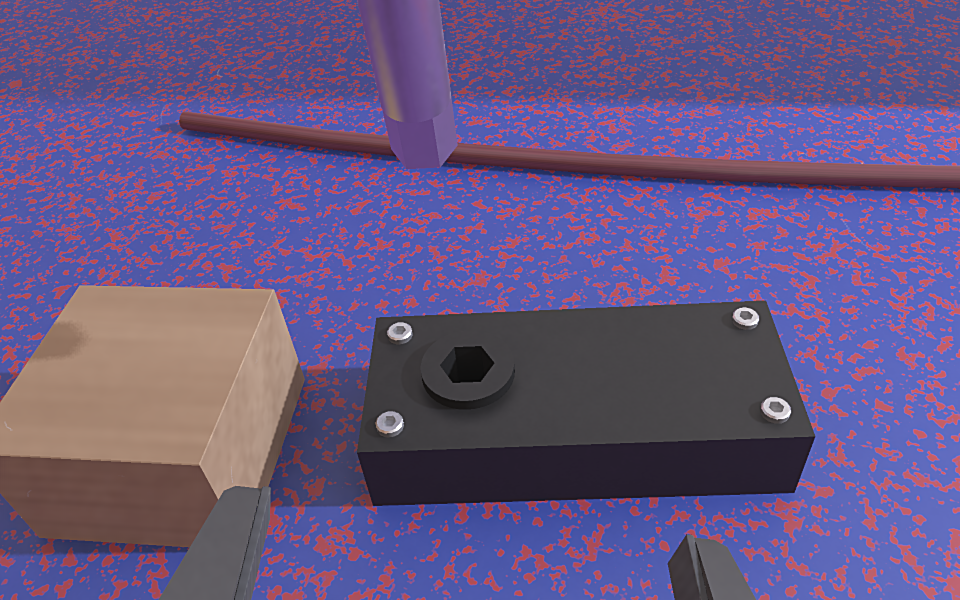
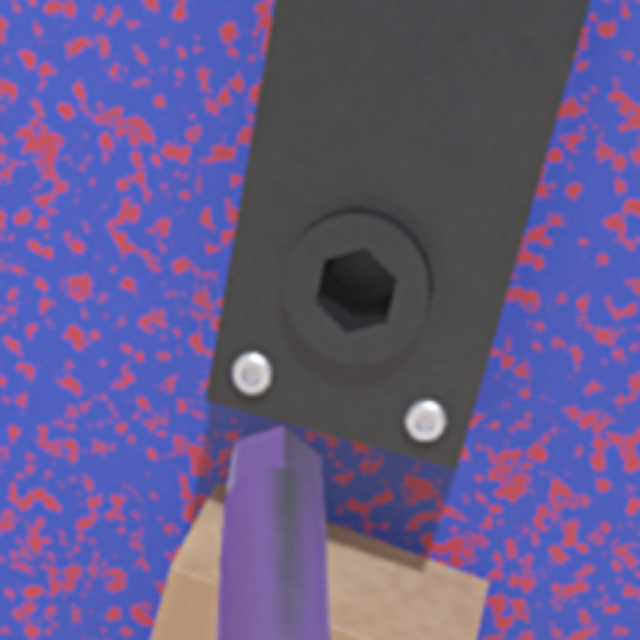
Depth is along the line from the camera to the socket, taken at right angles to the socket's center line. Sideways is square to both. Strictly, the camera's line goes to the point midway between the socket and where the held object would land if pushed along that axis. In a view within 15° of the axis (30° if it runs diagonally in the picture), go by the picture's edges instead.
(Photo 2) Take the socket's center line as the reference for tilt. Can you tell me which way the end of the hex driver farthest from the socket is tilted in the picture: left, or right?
Right
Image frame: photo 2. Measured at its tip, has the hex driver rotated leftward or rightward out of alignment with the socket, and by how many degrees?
Leftward, 11°
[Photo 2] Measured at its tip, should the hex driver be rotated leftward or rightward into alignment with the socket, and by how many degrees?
Rightward, 11°
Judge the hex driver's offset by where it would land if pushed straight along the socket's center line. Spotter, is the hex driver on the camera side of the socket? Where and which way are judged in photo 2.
No
